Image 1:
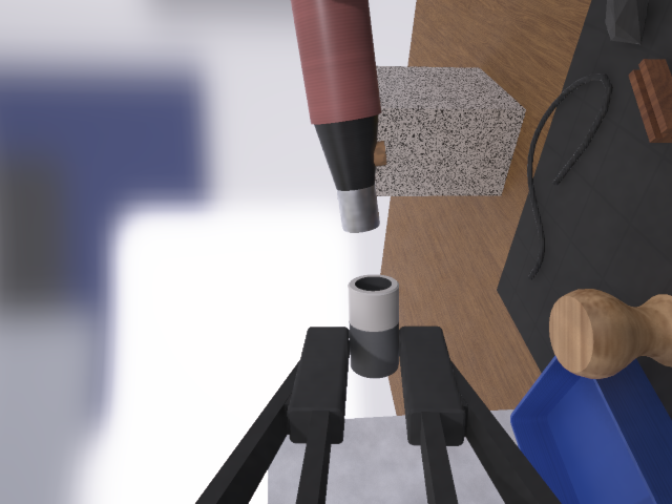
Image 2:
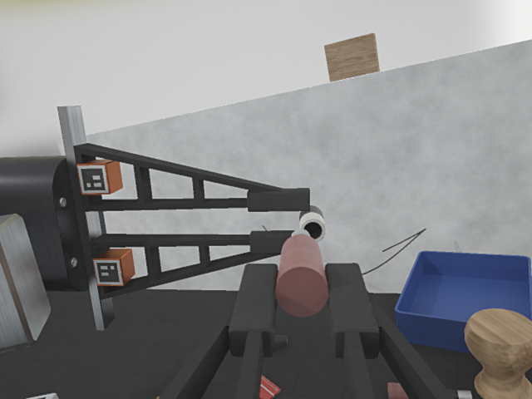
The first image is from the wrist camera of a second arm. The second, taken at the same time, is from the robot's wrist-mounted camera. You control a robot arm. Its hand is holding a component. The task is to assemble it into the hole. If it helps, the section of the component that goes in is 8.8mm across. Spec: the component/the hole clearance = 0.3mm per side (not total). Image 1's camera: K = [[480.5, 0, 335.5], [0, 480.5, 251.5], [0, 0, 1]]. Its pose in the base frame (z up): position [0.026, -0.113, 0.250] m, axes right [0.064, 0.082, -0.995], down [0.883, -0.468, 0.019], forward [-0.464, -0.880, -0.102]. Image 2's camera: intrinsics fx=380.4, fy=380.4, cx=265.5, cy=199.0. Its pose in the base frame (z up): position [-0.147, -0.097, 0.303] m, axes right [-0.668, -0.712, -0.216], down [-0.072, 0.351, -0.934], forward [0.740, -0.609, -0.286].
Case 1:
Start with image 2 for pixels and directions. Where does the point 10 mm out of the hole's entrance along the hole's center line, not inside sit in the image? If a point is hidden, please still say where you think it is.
[313, 237]
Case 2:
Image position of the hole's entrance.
[312, 230]
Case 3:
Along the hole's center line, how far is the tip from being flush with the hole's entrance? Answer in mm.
16.8 mm
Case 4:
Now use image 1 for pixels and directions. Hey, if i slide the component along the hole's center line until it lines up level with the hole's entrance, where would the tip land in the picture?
[362, 293]
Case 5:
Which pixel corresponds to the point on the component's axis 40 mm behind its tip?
[335, 40]
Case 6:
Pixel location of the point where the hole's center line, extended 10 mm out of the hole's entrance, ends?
[372, 246]
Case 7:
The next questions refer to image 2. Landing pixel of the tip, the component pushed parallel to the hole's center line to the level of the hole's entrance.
[300, 226]
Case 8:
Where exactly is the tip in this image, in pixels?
[300, 237]
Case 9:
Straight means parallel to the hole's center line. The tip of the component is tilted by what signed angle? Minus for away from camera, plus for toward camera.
-6°
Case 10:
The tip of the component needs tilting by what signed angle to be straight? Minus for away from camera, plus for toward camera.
+6°
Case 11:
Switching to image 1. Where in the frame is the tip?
[361, 227]
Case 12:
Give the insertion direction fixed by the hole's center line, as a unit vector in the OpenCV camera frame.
[0.04, 0.94, 0.33]
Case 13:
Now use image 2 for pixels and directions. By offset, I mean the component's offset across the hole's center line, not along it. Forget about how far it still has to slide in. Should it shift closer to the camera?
No
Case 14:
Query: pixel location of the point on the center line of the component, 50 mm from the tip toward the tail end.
[301, 275]
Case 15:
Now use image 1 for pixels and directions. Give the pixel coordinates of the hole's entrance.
[373, 283]
